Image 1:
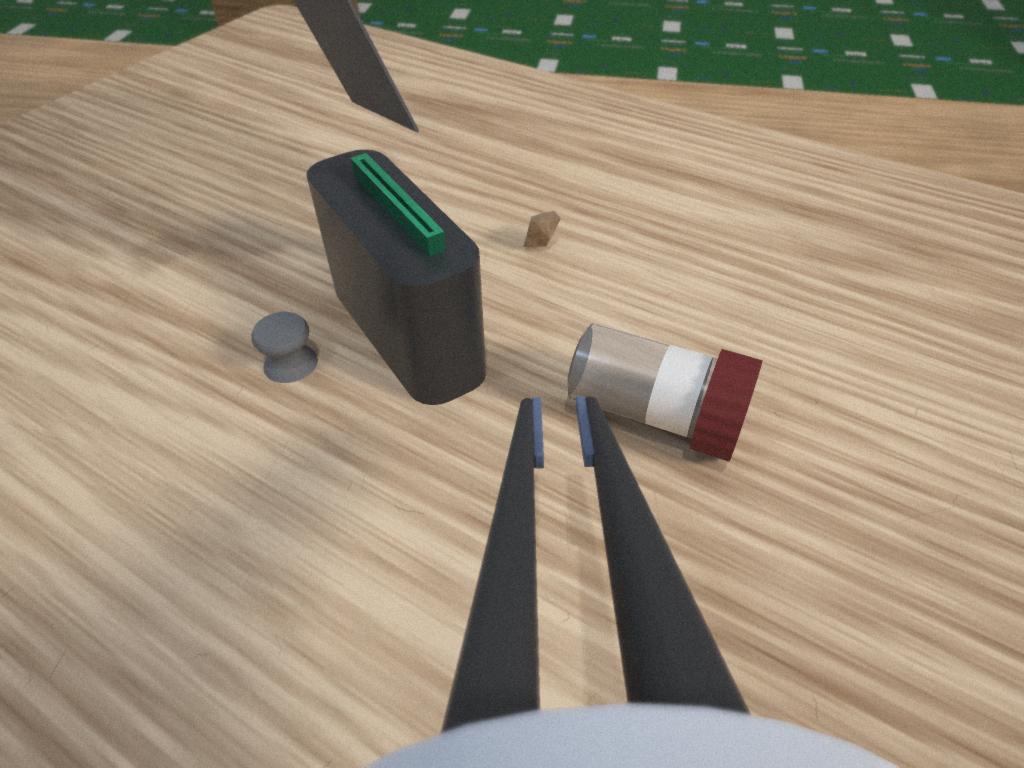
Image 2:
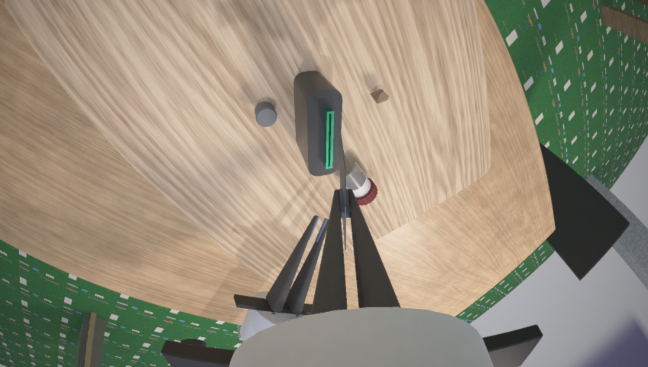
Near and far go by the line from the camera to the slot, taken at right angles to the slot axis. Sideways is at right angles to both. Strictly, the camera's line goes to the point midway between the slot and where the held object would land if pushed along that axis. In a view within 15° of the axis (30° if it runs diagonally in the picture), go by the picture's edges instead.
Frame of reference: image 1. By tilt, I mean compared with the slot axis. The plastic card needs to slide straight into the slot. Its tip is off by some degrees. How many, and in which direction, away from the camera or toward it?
6 degrees, toward the camera.
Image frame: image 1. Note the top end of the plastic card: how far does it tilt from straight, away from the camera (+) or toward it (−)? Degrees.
6°
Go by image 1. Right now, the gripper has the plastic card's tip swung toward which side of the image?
Right
